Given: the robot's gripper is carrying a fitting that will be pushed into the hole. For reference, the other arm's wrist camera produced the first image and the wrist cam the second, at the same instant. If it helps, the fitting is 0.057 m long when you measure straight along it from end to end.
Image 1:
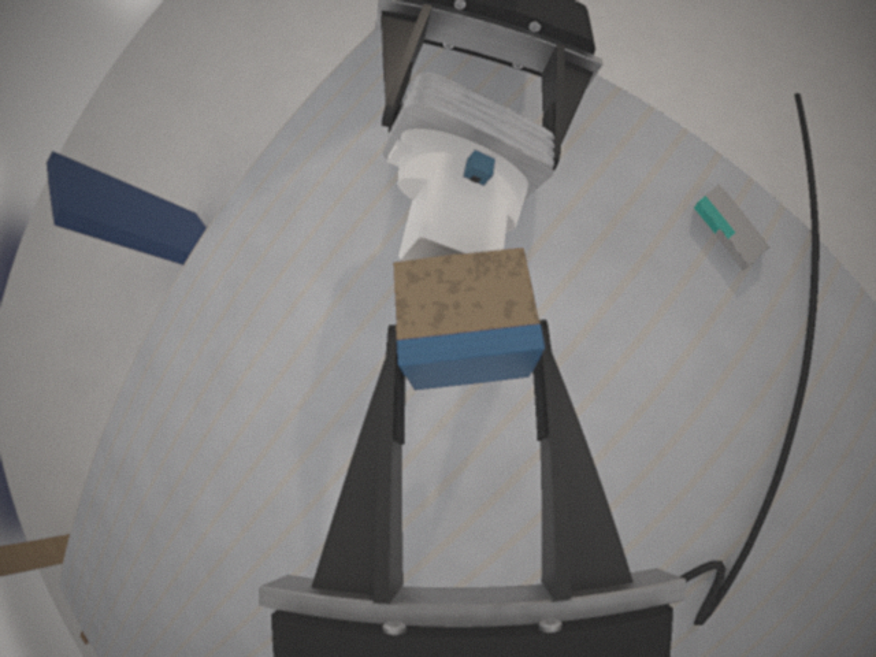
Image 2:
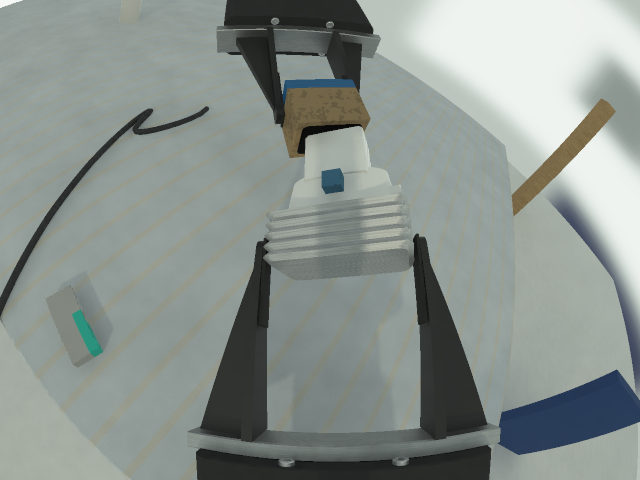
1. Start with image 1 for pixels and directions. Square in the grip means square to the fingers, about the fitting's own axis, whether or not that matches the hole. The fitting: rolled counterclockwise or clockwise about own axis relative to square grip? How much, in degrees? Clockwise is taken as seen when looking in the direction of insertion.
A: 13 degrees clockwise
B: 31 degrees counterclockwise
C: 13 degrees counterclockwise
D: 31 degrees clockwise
C
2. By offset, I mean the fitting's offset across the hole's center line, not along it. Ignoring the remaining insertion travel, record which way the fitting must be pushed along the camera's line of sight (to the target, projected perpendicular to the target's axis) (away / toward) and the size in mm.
Away, 1.9 mm
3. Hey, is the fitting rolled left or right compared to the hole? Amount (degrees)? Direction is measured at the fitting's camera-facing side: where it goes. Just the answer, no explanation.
Right, 29 degrees
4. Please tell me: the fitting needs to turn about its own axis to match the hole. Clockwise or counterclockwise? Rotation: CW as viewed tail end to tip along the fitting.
Clockwise
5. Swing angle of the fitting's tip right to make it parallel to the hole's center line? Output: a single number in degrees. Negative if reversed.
+15
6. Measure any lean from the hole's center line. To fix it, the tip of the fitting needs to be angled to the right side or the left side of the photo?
It needs to be angled to the right side.
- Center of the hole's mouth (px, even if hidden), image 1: (460, 277)
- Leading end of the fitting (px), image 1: (448, 263)
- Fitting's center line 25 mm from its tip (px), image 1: (461, 193)
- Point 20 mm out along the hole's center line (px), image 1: (452, 219)
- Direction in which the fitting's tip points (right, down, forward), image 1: [-0.17, 0.93, -0.32]
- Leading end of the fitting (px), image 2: (338, 142)
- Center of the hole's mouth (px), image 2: (329, 139)
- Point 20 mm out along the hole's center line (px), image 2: (341, 175)
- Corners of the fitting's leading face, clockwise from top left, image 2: (306, 136), (360, 125), (367, 149), (318, 158)
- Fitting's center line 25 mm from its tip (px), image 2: (339, 190)
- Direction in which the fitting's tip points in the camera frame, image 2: [0.00, -0.93, 0.38]
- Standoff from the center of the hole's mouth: 3.8 mm
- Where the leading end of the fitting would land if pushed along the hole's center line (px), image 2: (335, 136)
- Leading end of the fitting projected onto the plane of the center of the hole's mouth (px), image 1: (449, 275)
